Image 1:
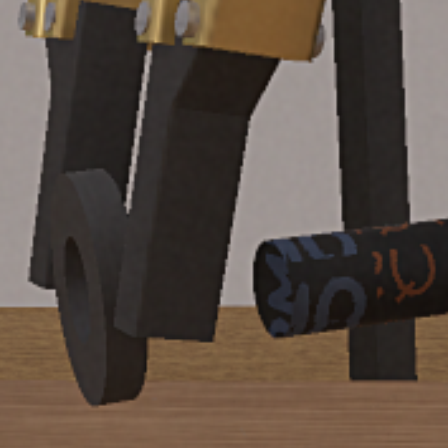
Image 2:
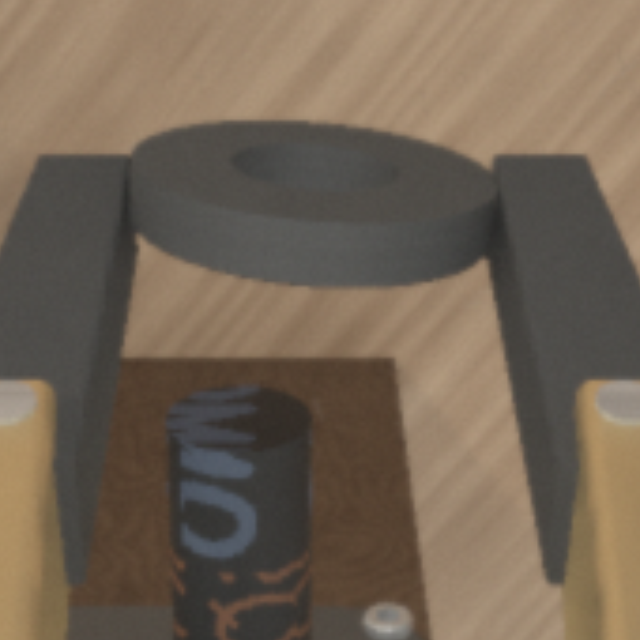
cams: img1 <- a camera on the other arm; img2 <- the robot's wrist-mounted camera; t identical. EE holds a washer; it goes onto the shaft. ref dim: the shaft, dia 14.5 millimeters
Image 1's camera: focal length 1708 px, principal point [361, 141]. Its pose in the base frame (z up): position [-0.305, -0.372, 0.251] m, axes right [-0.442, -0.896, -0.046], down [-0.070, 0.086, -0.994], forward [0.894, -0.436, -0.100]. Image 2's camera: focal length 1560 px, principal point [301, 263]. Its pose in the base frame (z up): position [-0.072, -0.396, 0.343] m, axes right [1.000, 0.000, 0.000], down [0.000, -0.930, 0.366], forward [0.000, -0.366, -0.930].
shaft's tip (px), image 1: [271, 289]
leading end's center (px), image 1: [116, 283]
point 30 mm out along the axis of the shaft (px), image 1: [71, 316]
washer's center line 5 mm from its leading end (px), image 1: [82, 289]
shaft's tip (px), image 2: [239, 417]
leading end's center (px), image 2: [309, 226]
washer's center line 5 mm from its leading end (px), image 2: [314, 174]
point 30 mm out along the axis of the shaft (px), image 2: [234, 126]
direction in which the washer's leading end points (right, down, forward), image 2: [-0.08, 0.94, 0.33]
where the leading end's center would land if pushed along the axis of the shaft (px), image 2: [309, 429]
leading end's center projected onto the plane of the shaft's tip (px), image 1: [252, 266]
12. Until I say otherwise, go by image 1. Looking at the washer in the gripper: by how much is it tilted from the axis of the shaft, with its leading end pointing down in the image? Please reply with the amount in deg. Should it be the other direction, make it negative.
-1.4
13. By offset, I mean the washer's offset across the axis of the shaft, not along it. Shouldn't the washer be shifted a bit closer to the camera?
Yes
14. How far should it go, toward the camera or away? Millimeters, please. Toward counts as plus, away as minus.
+6.4 mm
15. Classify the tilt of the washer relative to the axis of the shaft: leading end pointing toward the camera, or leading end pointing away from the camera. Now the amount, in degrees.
toward, 5.0°
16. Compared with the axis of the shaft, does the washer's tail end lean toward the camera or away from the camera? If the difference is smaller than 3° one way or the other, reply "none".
away
